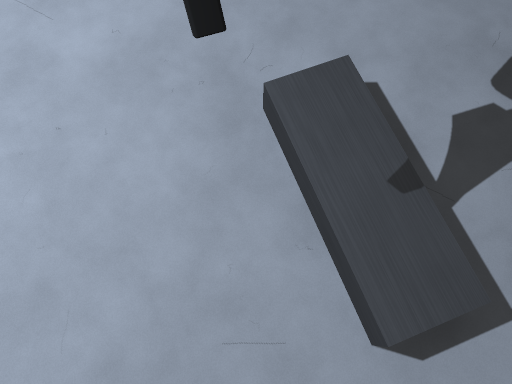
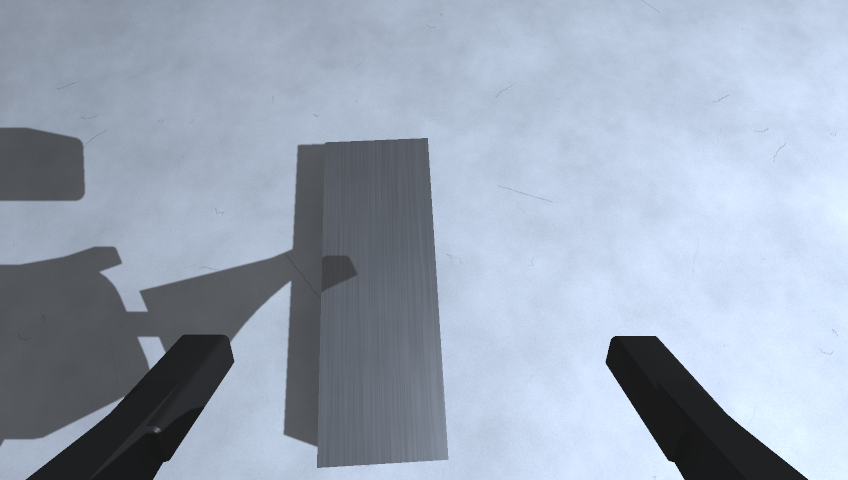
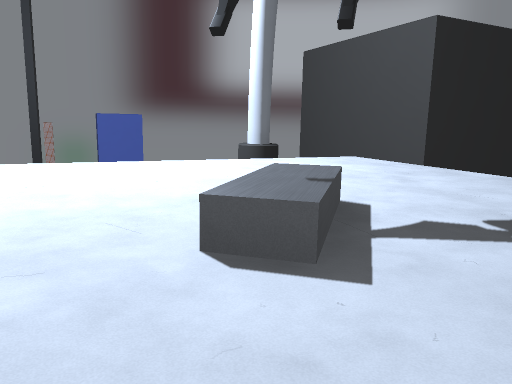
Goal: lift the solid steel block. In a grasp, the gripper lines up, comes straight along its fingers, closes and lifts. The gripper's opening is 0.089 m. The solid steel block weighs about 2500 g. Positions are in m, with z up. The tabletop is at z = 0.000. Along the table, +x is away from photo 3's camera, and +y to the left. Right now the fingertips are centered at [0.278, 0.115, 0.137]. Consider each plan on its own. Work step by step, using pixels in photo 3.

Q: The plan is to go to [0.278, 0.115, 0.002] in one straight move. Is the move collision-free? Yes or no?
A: Path of the gripper's tip: [277, 28] to [272, 204]
Height above the table: 0.137 m to 0.002 m
After 0.106 m, a finger hits the solid steel block at [338, 173].
Answer: No

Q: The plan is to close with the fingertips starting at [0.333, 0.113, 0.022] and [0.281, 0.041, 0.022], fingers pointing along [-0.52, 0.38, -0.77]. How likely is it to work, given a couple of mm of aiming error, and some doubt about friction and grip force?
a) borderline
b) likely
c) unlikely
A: Open fingertips: [273, 171] and [365, 181]
Their height above the table: 0.022 m
Way in: clear.
The fingers overlap it by 0.013 m from their tips.
They meet a corner or a slope.
That's too steep for friction to hold.
Answer: c
